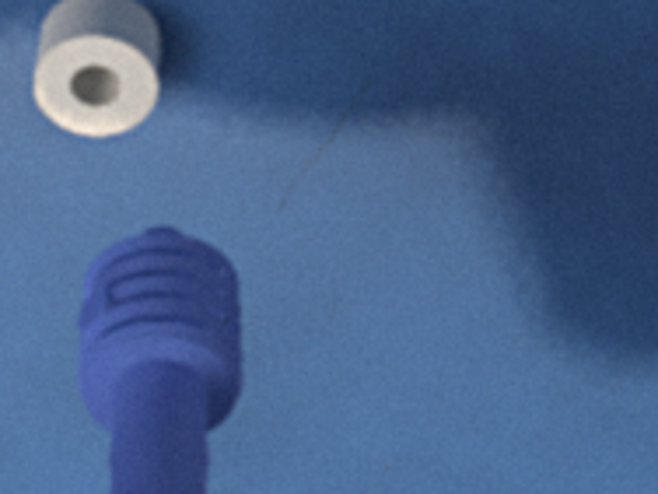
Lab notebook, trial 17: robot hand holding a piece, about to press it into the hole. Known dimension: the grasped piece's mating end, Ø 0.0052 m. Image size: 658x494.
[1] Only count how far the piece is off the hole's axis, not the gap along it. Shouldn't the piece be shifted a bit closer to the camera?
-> No
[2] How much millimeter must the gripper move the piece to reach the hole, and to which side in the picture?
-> 7.8 mm to the left
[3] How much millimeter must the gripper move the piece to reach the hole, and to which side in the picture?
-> 7.8 mm to the left
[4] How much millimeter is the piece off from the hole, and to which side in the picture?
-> 7.8 mm to the right
